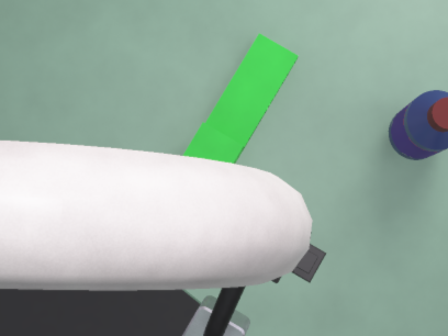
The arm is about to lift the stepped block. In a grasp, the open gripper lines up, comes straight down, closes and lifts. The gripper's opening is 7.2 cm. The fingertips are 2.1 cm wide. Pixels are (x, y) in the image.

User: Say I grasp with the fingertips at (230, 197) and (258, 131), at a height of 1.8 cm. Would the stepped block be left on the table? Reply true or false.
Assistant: true
